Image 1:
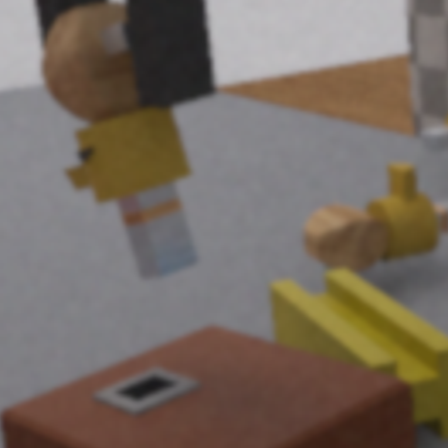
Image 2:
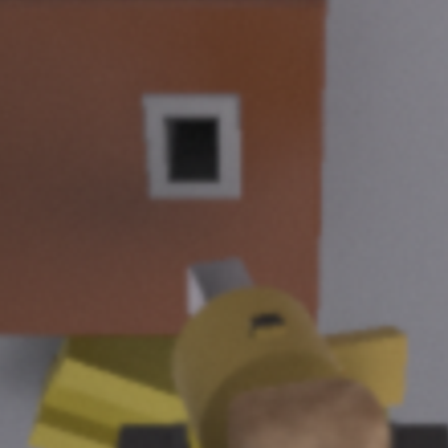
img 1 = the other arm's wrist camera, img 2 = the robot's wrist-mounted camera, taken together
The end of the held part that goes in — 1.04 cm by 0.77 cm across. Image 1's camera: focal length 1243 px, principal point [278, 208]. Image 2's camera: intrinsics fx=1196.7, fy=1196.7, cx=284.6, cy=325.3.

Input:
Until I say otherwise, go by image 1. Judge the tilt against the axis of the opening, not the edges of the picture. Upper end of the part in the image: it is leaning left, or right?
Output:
left
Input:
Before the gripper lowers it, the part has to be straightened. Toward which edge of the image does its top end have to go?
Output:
Right
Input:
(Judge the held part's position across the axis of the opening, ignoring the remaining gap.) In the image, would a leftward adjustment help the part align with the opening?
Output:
Yes
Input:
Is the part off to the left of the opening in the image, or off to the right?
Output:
It's off to the right.
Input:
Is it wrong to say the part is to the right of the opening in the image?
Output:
No
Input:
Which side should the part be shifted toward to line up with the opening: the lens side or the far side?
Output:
the lens side
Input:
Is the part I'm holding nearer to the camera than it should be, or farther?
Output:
It's farther than it should be.
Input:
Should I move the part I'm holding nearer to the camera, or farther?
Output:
I should move it nearer.
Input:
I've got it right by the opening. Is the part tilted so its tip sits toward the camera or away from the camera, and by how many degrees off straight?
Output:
Tip toward the camera, 11°
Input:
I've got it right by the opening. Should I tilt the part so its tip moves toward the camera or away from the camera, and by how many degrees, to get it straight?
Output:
Tip away from the camera, 11°
